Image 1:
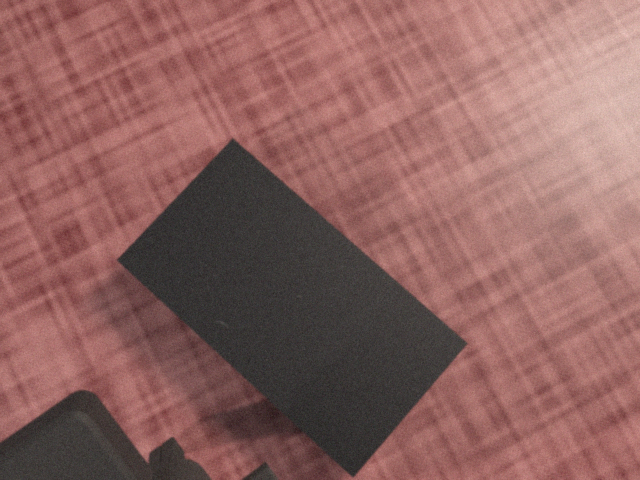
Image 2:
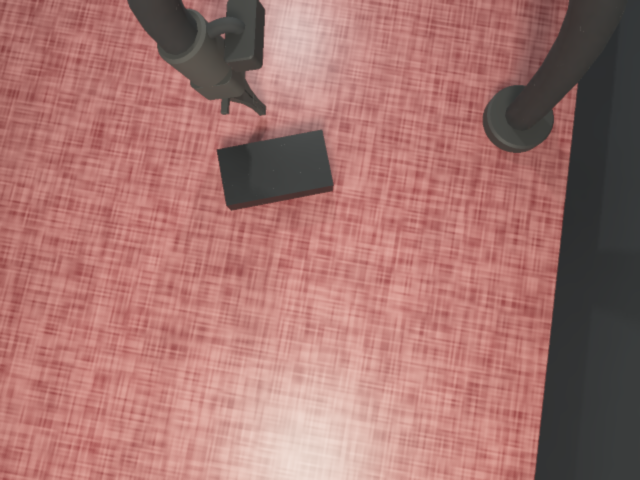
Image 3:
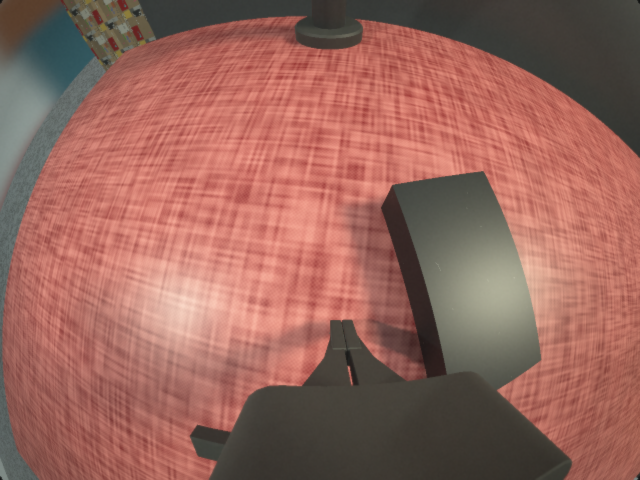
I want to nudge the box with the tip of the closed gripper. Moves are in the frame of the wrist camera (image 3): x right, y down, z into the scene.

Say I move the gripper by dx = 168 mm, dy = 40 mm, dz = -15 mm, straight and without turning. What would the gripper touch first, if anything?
The box

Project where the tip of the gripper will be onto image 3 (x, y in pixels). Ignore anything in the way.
(547, 353)

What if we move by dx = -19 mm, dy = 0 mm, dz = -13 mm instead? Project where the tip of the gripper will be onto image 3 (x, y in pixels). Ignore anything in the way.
(307, 335)
